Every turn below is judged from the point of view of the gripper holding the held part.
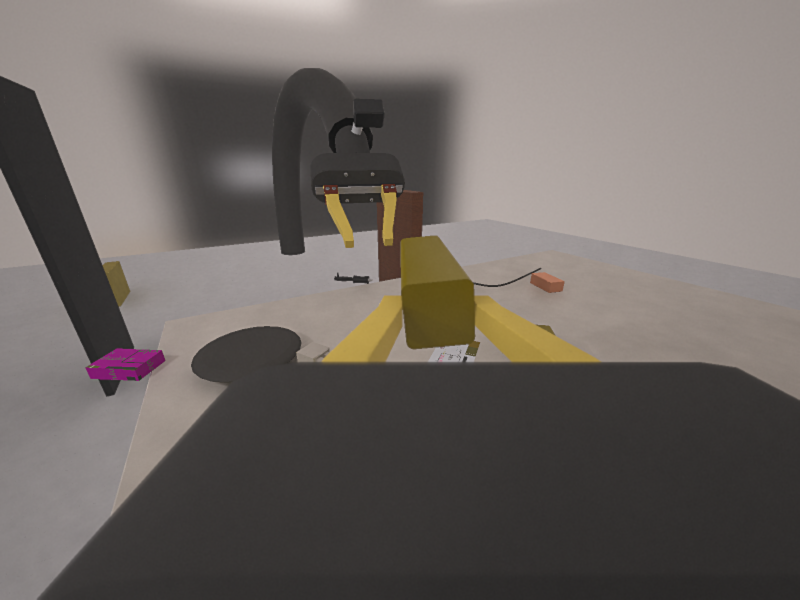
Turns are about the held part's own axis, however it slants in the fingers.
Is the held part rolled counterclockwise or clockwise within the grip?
counterclockwise

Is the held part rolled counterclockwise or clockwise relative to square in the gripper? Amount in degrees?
6° counterclockwise
